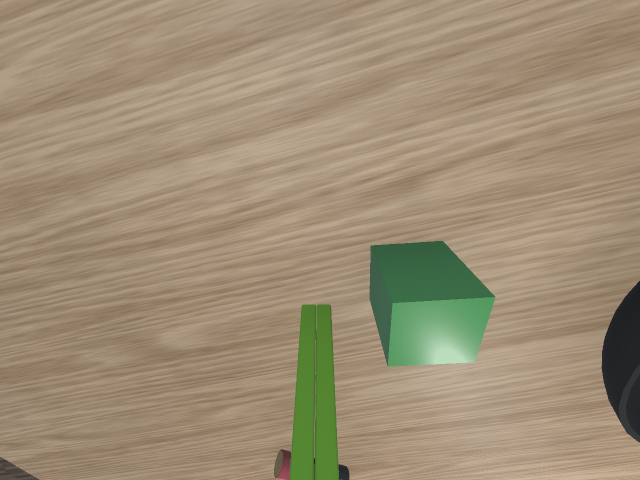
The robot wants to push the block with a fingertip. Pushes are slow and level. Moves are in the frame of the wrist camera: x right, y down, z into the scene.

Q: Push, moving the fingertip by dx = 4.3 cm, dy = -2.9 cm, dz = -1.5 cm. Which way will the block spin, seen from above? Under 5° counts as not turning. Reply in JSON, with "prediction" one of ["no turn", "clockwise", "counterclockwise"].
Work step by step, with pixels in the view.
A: The push goes from (316, 314) to (410, 260).
In the view, it goes mostly right.
The center of mass is at (417, 298). Projected to the push's height, it's at (412, 287).
The push's line passes above the center of mass.
Pushing right, above the center of mass, turns it clockwise.
Answer: {"prediction": "clockwise"}

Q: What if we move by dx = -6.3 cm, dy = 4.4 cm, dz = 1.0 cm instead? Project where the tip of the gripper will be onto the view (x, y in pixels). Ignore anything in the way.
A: (202, 387)
